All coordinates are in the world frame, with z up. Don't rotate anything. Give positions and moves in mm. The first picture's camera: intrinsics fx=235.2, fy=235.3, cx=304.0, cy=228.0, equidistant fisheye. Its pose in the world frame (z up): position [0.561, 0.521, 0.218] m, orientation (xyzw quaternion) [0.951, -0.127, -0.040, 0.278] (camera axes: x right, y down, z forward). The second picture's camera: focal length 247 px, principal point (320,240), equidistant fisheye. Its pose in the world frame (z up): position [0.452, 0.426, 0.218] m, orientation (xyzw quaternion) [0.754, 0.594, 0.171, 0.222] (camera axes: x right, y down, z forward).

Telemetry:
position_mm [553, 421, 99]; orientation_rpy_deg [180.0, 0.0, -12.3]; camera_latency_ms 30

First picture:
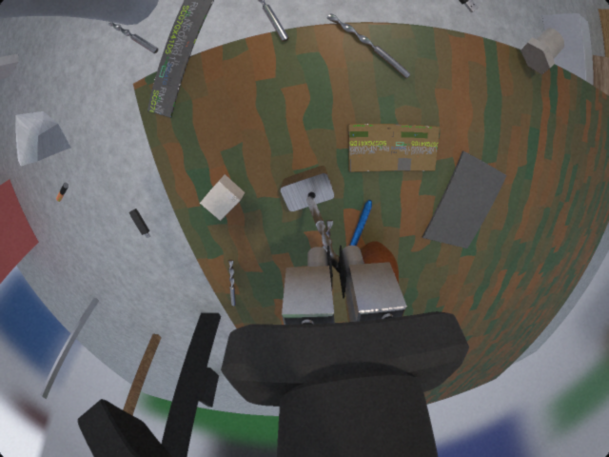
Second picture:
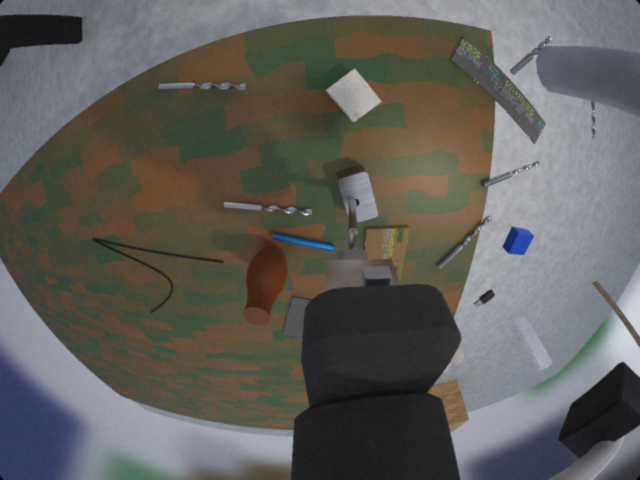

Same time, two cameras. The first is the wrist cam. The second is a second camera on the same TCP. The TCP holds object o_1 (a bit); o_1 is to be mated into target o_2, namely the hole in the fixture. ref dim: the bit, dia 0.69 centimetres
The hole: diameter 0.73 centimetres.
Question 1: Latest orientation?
[180.0, 0.0, -12.3]
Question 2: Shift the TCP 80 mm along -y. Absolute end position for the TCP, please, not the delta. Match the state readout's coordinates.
[553, 341, 99]
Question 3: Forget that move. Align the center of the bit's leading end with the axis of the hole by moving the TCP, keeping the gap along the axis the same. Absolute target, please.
[555, 424, 99]
